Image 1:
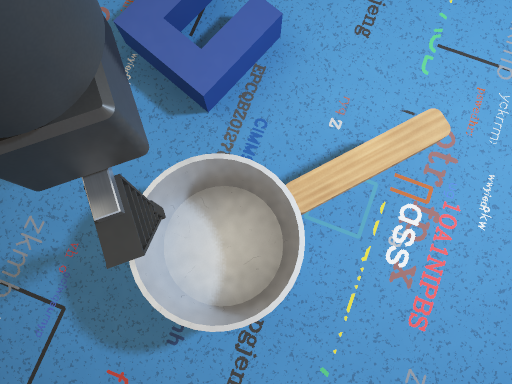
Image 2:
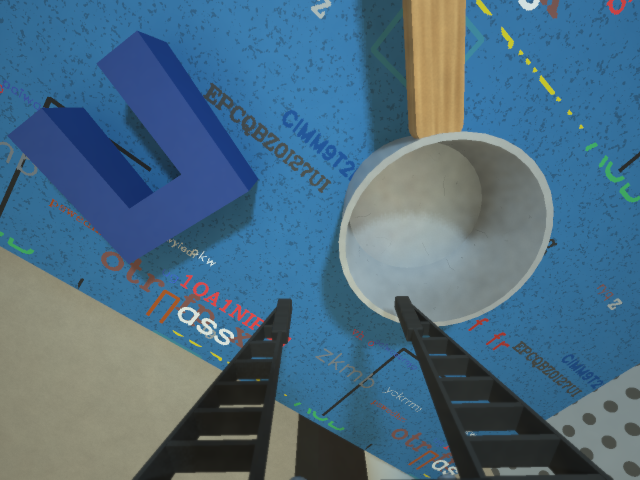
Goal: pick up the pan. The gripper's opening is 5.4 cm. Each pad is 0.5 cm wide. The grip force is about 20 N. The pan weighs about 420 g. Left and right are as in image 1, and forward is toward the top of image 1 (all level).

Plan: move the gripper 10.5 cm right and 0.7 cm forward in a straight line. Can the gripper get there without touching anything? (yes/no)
yes
